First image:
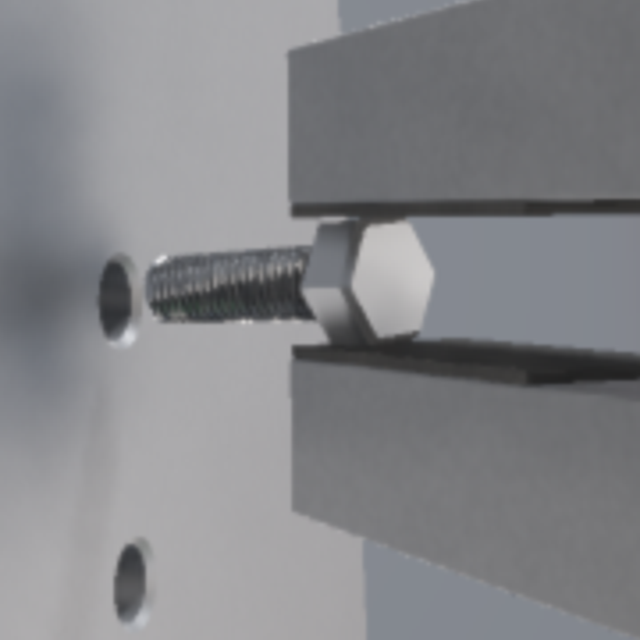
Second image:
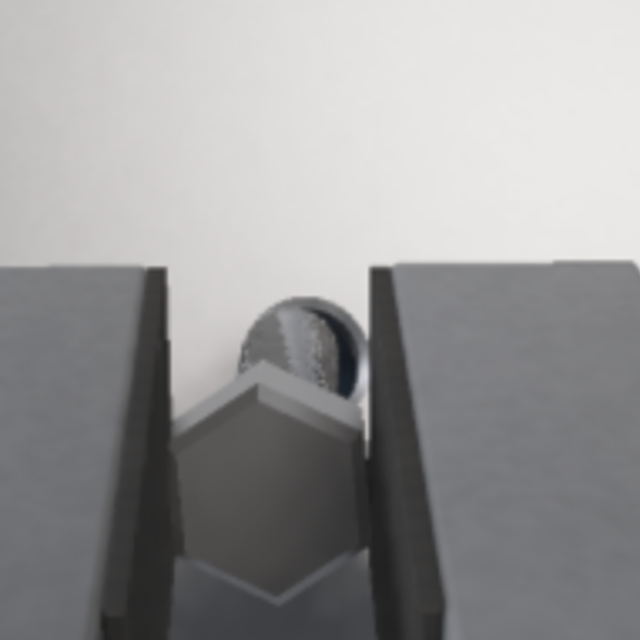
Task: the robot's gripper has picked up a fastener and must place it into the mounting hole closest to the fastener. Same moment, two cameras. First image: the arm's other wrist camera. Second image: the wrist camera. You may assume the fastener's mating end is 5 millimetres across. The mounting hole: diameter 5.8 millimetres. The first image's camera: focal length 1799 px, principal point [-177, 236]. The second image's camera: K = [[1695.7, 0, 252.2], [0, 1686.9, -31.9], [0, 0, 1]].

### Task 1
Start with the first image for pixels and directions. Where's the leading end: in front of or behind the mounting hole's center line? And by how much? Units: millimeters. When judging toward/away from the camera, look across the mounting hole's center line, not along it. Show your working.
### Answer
Leading end at [167, 290], mounting hole at [120, 301]
Gap along the axis ≈ 3.5 mm
Pushed straight in, it lands at [121, 290]
Its miss has a component of 0.9 px away from the viewer
Scale that way ≈ 6.36 px/mm
Offset = 0.9 / 6.36 = 0.1 mm
Final answer: behind, 0.1 mm
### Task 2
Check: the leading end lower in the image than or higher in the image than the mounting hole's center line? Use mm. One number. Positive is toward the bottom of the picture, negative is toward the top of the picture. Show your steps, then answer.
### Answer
Leading end at [167, 290], mounting hole at [120, 301]
Gap along the axis ≈ 3.5 mm
Pushed straight in, it lands at [121, 290]
Its miss has a component of 11.2 px toward the top of the picture
Scale that way ≈ 13.95 px/mm
Offset = 11.2 / 13.95 = 0.8 mm
Final answer: -0.8
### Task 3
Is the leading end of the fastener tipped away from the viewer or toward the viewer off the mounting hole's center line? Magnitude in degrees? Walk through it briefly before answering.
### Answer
If it were straight, the fastener would be seen about 65° from end-on
It's seen about 44° from end-on
Its rear end leans 65 - 44 = 21° toward the viewer, so its leading end points away from the viewer
Final answer: away, 21 deg
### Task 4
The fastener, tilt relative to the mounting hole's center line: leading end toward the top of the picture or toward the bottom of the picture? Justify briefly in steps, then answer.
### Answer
Leading end at [167, 290]
10 mm back along its center line: [274, 284]
If it were straight, that would be at [304, 290]
The difference has a component of 5.1 px toward the top of the picture
At about 15.01 px/mm, that's 5.1 / 15.01 = 0.3 mm
Its rear end leans asin(0.3 / 10) = 2° that way, so its leading end points toward the bottom of the picture
Final answer: down
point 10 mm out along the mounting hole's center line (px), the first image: [253, 301]
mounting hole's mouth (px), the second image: [306, 362]
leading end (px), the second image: [290, 354]
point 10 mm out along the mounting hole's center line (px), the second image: [307, 347]
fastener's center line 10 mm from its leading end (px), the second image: [280, 418]
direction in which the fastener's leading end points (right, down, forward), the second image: [0.07, -0.06, 1.00]
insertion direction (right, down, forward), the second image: [0.02, 0.29, 0.96]
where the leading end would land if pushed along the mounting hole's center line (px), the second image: [290, 359]
